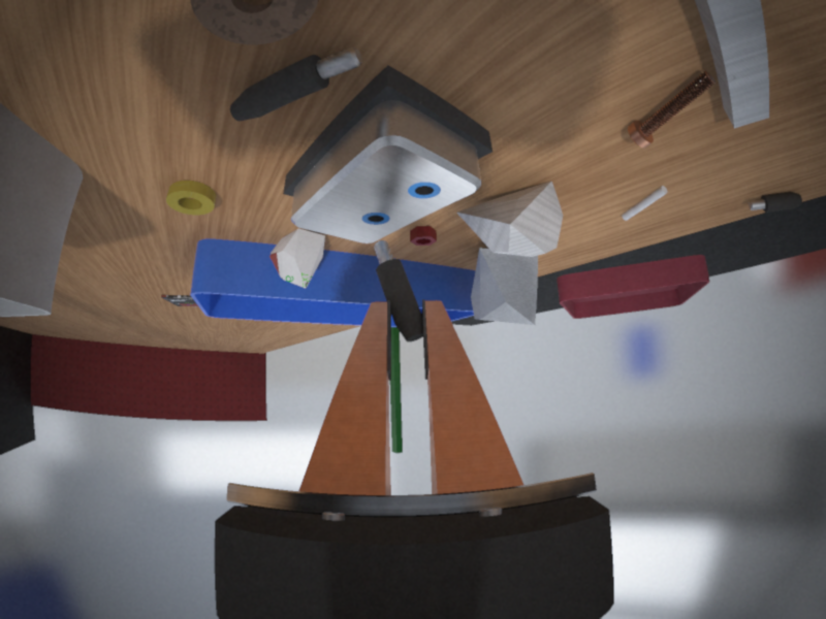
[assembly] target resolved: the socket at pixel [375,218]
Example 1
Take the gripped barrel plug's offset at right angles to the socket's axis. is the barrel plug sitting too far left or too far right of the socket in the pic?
too far right
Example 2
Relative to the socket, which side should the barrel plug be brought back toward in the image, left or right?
Left
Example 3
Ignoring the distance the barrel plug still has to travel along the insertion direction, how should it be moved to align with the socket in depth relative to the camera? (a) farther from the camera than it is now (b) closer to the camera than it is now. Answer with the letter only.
b
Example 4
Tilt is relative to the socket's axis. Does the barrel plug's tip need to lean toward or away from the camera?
It needs to lean toward the camera.
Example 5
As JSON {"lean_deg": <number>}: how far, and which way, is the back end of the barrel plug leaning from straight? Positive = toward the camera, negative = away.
{"lean_deg": 13}
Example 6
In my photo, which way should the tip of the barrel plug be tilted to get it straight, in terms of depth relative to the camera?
Toward the camera
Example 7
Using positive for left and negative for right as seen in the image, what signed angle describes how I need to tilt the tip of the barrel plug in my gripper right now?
-17°
